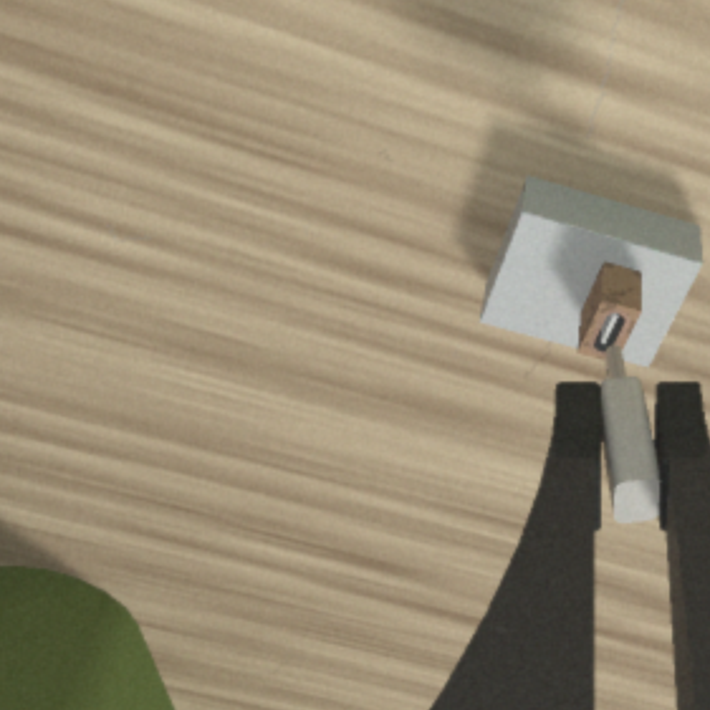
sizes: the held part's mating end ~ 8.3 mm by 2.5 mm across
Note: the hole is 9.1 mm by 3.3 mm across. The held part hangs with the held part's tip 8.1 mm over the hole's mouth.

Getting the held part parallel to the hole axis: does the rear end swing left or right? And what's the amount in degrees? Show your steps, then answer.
Leading end at [613, 361]
20 mm back along its center line: [632, 471]
If it were straight, that would be at [610, 465]
The difference has a component of 22.1 px right
At about 7.07 px/mm, that's 22.1 / 7.07 = 3.1 mm
Its rear end leans asin(3.1 / 20) = 9° that way, so its leading end points left
So: left, 9°

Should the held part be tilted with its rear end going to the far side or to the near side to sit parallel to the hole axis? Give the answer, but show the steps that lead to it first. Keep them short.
If it were straight, the held part would be seen about 46° from end-on
It's seen about 51° from end-on
Its rear end leans 51 - 46 = 5° to the far side, so its leading end points to the near side
So: near side

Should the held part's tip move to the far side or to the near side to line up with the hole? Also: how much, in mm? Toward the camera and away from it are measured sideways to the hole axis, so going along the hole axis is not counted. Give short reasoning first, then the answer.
Leading end at [613, 361], hole at [609, 332]
Gap along the axis ≈ 8.1 mm
Pushed straight in, it lands at [614, 325]
Its miss has a component of 7.9 px to the near side
Scale that way ≈ 4.48 px/mm
Offset = 7.9 / 4.48 = 1.8 mm
So: far side, 1.8 mm

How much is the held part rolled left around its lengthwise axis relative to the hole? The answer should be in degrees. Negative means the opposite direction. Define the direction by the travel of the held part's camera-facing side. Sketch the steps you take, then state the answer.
Across its leading end, its midline runs from [605, 362] to [621, 360]
Matched to the hole, that would run from [605, 360] to [620, 362]
So it's rolled about 19° left
So: +19

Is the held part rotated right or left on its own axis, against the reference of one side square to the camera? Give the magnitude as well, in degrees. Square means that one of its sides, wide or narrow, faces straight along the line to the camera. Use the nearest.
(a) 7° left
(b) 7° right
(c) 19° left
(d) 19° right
b

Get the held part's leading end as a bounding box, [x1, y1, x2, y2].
[605, 344, 621, 378]
